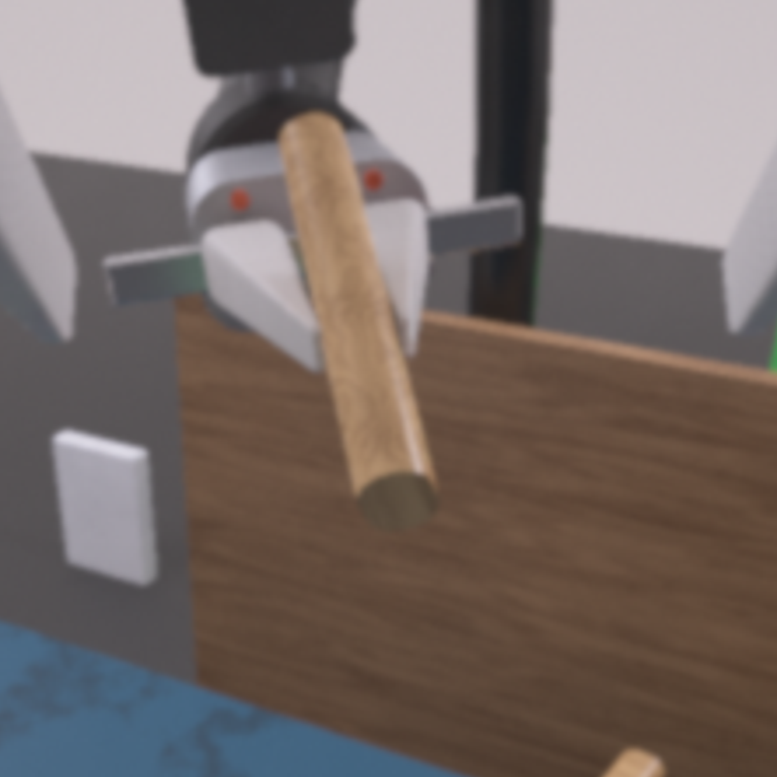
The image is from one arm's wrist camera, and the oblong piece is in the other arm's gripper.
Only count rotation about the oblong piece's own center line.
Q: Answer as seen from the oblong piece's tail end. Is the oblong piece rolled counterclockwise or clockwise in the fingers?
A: clockwise

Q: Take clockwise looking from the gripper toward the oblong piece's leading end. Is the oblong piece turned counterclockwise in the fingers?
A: no

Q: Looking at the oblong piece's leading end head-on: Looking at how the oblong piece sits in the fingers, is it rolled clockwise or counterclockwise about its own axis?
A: counterclockwise

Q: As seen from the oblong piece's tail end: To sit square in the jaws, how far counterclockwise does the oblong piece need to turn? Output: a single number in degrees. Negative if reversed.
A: +14
